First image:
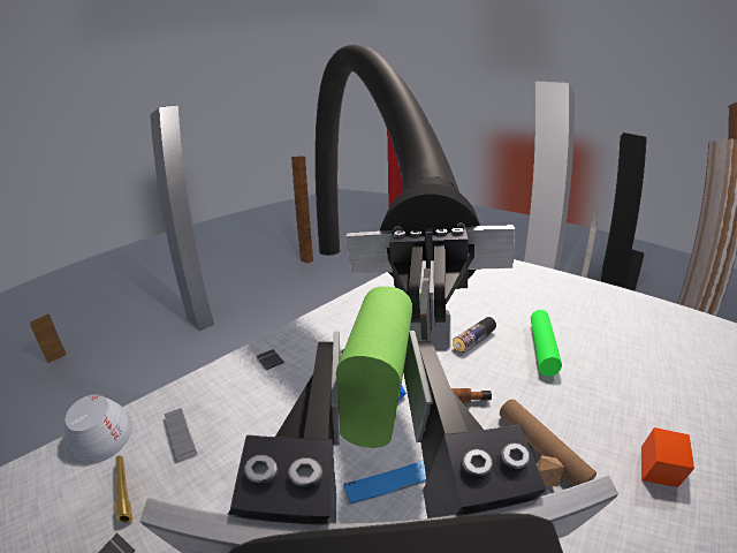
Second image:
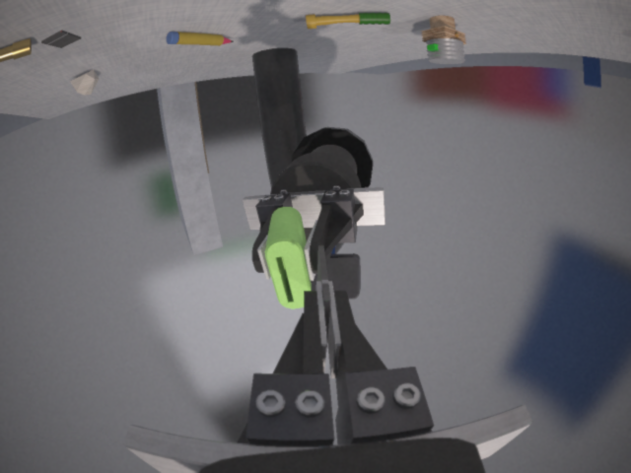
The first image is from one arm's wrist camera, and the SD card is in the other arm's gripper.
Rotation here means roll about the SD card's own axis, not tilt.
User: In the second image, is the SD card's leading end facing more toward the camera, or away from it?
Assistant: Away

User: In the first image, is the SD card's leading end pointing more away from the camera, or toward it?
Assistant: Toward
